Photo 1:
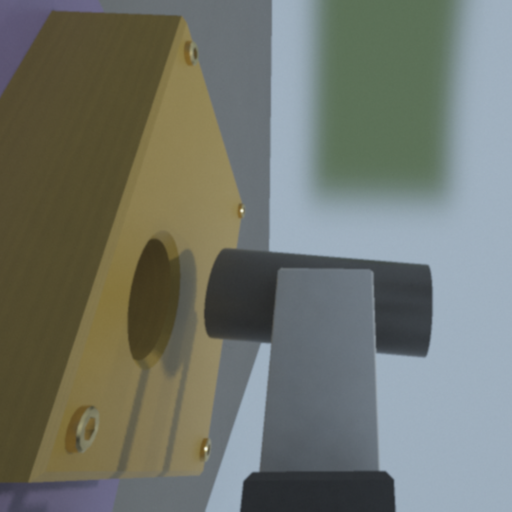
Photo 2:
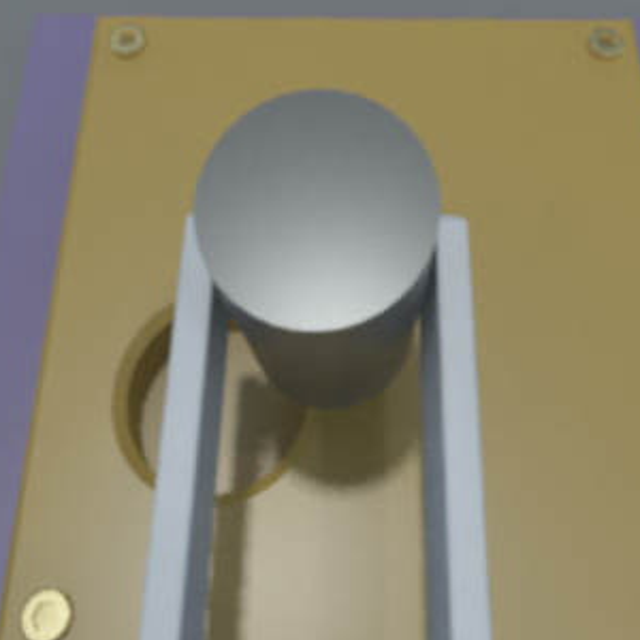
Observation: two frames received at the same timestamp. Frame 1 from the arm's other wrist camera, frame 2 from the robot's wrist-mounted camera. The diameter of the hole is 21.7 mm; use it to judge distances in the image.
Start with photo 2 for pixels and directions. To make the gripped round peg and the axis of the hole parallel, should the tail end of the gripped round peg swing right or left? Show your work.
Tip at (332, 320)
30 mm back along its center line: (323, 253)
If it were straight, that would be at (337, 224)
The difference has a component of 12.4 px left
At about 10.94 px/mm, that's 12.4 / 10.94 = 1.1 mm
Its tail end leans asin(1.1 / 30) = 2° that way, so its tip points right
Answer: Right
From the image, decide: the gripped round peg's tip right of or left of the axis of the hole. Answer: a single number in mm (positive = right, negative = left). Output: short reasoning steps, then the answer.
Tip at (332, 320), hole at (217, 391)
Gap along the axis ≈ 8.0 mm
Pushed straight in, it lands at (331, 340)
Its miss has a component of 111.1 px right
Scale that way ≈ 8.27 px/mm
Offset = 111.1 / 8.27 = 13.4 mm
Answer: 13.4
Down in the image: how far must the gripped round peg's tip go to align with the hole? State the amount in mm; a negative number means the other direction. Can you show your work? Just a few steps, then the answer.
Tip at (332, 320), hole at (217, 391)
Gap along the axis ≈ 8.0 mm
Pushed straight in, it lands at (331, 340)
Its miss has a component of 52.5 px up in the image
Scale that way ≈ 8.59 px/mm
Offset = 52.5 / 8.59 = 6.1 mm
Answer: 6.1
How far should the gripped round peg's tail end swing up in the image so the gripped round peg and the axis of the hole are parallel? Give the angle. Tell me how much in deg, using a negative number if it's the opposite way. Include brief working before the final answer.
Tip at (332, 320)
30 mm back along its center line: (323, 253)
If it were straight, that would be at (337, 224)
The difference has a component of 28.7 px down in the image
At about 10.56 px/mm, that's 28.7 / 10.56 = 2.7 mm
Its tail end leans asin(2.7 / 30) = 5° that way, so its tip points up in the image
Answer: 5
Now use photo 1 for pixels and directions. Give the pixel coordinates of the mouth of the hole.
(157, 297)
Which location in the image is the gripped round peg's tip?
(220, 291)
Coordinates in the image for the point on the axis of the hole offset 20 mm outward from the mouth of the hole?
(266, 298)
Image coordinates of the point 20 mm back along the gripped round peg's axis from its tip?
(310, 299)
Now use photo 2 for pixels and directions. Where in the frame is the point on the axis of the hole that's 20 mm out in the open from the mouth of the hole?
(201, 344)
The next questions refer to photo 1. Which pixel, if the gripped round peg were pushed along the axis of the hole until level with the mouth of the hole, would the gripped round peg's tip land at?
(183, 291)
